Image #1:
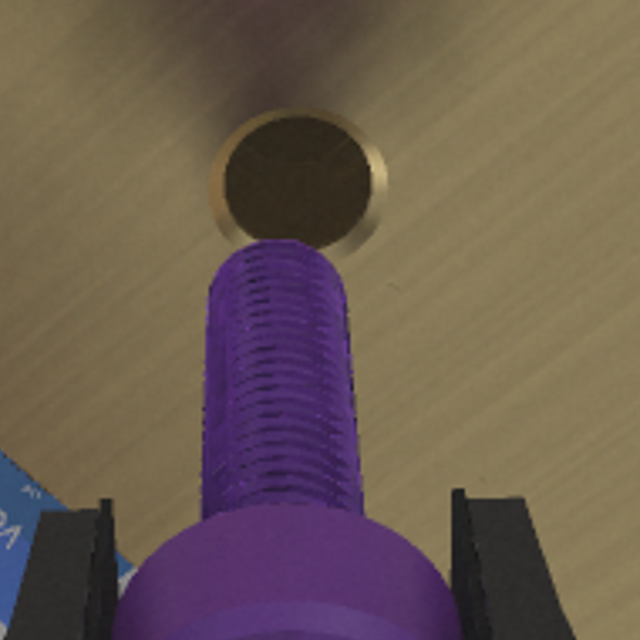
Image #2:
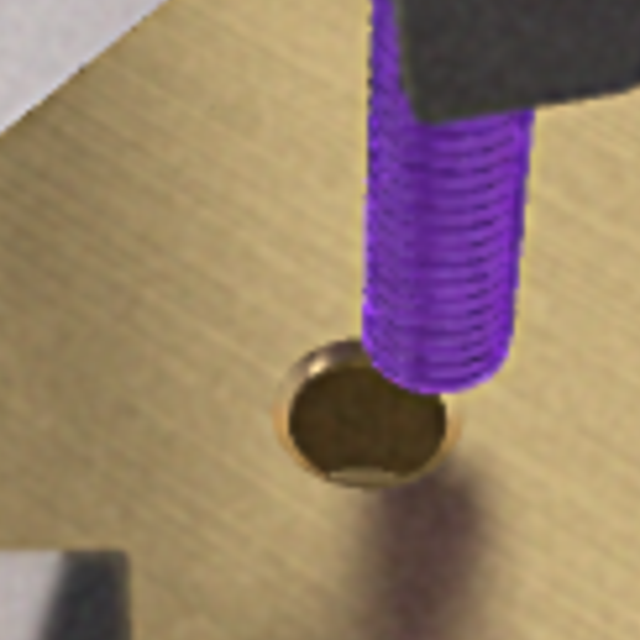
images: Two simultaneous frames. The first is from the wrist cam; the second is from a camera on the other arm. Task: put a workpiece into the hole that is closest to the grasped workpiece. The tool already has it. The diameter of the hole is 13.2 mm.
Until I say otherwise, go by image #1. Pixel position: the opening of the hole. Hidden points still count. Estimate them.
(298,190)
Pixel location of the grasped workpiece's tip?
(276,297)
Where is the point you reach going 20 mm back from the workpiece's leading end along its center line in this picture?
(280,422)
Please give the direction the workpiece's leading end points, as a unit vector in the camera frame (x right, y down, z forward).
[-0.01, -0.52, 0.85]
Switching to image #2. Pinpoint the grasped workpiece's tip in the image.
(437,339)
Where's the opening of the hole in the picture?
(367,411)
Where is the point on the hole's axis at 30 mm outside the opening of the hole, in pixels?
(374,156)
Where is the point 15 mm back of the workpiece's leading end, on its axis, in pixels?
(445,209)
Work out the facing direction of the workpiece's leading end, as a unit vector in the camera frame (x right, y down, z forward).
[-0.02, 0.63, 0.78]
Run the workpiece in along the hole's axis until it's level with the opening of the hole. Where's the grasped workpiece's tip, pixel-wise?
(432,422)
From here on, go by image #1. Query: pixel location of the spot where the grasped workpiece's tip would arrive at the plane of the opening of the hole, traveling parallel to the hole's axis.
(275,241)
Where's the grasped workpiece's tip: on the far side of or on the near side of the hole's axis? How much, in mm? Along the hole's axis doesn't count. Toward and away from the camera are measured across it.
Far side, 5 mm
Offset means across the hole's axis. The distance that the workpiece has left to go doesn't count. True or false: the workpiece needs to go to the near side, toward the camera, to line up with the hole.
True
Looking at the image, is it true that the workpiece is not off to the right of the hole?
Yes
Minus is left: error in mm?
-2 mm
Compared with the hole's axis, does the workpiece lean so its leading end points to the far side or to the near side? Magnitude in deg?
0°
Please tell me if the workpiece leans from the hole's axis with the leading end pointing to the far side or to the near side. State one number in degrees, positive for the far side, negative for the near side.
0
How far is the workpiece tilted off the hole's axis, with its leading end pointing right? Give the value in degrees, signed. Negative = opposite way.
0
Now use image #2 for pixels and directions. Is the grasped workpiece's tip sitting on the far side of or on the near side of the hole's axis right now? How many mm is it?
Near side, 1 mm
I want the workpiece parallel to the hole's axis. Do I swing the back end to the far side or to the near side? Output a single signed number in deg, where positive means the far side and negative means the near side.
0
